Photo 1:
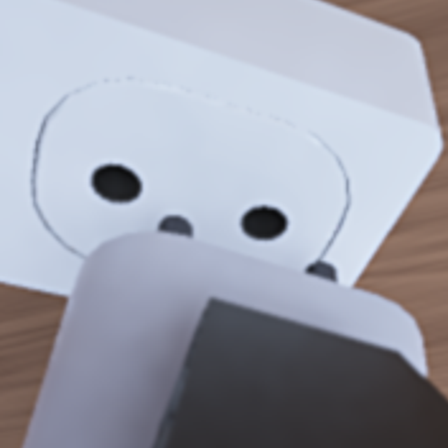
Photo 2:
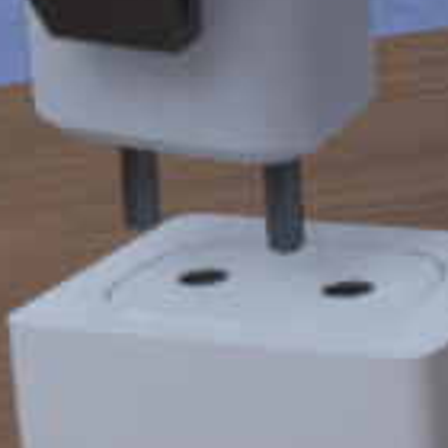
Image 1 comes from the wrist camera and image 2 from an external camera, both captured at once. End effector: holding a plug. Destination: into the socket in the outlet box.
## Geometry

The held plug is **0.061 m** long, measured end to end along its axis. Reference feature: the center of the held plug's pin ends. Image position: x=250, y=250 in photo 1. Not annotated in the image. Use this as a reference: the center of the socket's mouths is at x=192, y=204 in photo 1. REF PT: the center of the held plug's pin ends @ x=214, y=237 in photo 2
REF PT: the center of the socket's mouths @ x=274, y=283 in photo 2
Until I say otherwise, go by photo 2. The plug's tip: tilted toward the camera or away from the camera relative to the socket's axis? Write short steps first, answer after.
If it were straight, the plug would be seen about 73° from end-on
It's seen about 66° from end-on
Its back end leans 73 - 66 = 7° toward the camera, so its tip points away from the camera
Answer: away
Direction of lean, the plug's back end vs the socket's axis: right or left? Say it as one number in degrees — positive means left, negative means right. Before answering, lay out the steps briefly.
Tip at x=214, y=237
20 mm back along its center line: x=203, y=76
If it were straight, that would be at x=199, y=70
The difference has a component of 3.7 px right
At about 8.78 px/mm, that's 3.7 / 8.78 = 0.4 mm
Its back end leans asin(0.4 / 20) = 1° that way, so its tip points left
Answer: -1
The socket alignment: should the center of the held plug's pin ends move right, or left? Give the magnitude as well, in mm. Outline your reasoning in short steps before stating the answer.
Tip at x=214, y=237, socket at x=274, y=283
Gap along the axis ≈ 5.0 mm
Pushed straight in, it lands at x=217, y=277
Its miss has a component of 56.4 px left
Scale that way ≈ 8.64 px/mm
Offset = 56.4 / 8.64 = 6.5 mm
Answer: right, 6.5 mm
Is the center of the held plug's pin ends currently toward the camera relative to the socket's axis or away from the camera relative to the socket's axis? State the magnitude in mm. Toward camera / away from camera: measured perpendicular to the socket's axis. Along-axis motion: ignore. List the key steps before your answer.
Photo 2: tip at x=214, y=237, socket at x=274, y=283
Photo 1: tip at x=250, y=250, socket at x=192, y=204
Let g be the gap along the axis, d the offset away from photo 2's camera, and s the offset to the right in photo 2
s ≈ -6.5 mm
In photo 2 it looks 6.0 mm out along the axis: 0.95 g + 0.3 d = 6.0
In photo 1 it looks 4.8 mm out along the axis: 0.68 g + 0.7 d + 0.24 s = 4.8
Solving: g = 5.0 mm, d = 4.3 mm
Answer: away, 4.3 mm
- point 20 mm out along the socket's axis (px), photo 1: x=183, y=330
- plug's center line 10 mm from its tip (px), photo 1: x=246, y=305
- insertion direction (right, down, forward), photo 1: [-0.03, -0.82, 0.57]
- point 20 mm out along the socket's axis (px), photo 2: x=260, y=116
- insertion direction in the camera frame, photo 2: [0.12, 0.92, 0.36]
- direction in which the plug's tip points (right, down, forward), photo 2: [0.11, 0.87, 0.47]
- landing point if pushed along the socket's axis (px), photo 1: x=250, y=221
